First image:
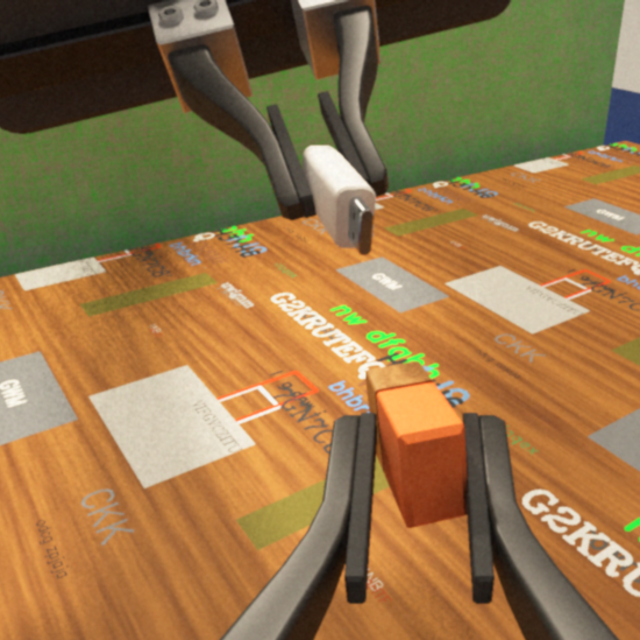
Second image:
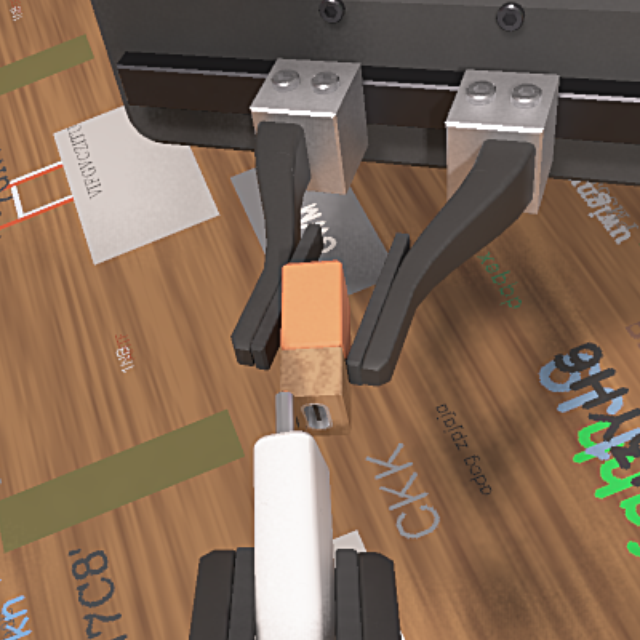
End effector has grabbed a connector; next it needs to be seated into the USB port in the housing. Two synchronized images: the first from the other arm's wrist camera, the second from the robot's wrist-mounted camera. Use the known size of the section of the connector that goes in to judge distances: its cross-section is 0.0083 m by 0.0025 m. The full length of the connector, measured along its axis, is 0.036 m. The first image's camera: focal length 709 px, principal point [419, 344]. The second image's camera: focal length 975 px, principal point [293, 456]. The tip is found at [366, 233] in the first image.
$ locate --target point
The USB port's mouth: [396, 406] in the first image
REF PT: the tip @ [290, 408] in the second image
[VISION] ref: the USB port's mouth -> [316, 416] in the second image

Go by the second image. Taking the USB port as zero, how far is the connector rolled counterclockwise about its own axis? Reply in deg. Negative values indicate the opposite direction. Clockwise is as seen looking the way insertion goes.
7
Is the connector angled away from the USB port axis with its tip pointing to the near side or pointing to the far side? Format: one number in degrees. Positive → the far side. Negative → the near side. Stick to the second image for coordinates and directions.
10
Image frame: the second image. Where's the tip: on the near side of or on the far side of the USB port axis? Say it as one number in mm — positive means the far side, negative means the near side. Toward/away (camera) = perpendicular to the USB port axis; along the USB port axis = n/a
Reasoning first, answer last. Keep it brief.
The second image: tip at [290, 408], USB port at [316, 416]
The first image: tip at [366, 233], USB port at [396, 406]
Let g be the gap along the axis, d the offset away from the second image's camera, and s the offset to the right in the second image
s ≈ -3.7 mm
In the second image it looks -1.0 mm out along the axis: 0.91 g + 0.41 d + 0.01 s = -1.0
In the first image it looks 28.0 mm out along the axis: 0.49 g - 0.85 d + 0.19 s = 28.0
Solving: g = 11.2 mm, d = -27.3 mm
Answer: -27.3
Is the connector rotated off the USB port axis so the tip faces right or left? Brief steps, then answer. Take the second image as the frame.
Tip at [290, 408]
20 mm back along its center line: [295, 552]
If it were straight, that would be at [288, 562]
The difference has a component of 7.4 px right
At about 8.58 px/mm, that's 7.4 / 8.58 = 0.9 mm
Its tail end leans asin(0.9 / 20) = 3° that way, so its tip points left
Answer: left
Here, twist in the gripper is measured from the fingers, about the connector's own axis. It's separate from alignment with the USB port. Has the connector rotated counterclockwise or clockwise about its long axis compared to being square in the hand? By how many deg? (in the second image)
16 degrees counterclockwise
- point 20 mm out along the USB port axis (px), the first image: [372, 361]
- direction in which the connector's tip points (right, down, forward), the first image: [0.33, 0.48, -0.81]
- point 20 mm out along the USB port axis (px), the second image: [316, 540]
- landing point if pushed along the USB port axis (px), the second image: [292, 330]
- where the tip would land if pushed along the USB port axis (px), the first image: [380, 248]
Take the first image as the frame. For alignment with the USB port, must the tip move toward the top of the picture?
no
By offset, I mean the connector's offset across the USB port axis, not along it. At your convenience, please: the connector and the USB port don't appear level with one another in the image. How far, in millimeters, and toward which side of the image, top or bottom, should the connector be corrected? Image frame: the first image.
Toward the bottom, 27.4 mm
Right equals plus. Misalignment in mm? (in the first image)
-2.3 mm
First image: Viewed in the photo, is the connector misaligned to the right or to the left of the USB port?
Left
